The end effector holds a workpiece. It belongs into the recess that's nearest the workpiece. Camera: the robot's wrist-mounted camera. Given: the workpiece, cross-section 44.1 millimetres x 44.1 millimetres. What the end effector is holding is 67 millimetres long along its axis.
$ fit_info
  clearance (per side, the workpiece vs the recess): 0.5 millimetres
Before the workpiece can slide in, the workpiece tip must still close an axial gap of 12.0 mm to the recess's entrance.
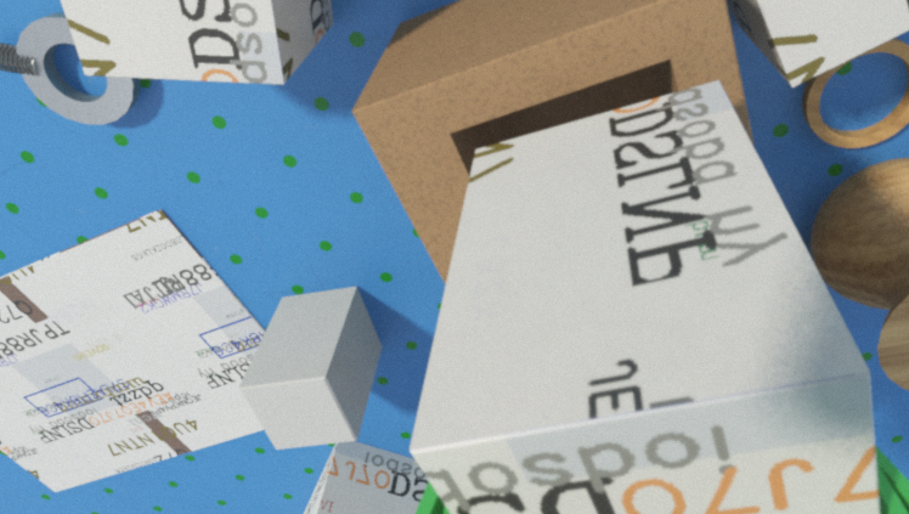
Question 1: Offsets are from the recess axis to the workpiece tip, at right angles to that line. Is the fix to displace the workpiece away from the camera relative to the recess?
Yes

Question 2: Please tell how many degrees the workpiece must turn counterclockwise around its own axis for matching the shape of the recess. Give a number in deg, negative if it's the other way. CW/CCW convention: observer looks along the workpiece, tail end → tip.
1.4

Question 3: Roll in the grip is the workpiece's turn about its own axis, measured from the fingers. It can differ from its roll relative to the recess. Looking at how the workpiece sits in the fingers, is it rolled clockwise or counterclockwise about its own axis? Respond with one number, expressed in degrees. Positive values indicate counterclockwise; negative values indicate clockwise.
17.2

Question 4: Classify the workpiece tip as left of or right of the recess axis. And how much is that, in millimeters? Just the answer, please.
5.6 mm right

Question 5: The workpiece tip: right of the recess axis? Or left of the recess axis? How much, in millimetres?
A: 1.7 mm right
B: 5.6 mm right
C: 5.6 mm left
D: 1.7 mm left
B

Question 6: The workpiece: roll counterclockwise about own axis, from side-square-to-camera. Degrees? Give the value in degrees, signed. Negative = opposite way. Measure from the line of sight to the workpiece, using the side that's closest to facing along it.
7.2
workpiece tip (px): (621, 215)
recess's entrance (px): (589, 191)
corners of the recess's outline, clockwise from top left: (449, 133), (670, 58), (716, 244), (525, 296)
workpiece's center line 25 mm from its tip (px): (633, 299)
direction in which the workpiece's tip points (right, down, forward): [0.07, -0.56, 0.82]
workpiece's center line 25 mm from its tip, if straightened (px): (639, 298)
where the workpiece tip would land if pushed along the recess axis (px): (615, 184)
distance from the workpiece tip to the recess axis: 5.6 mm
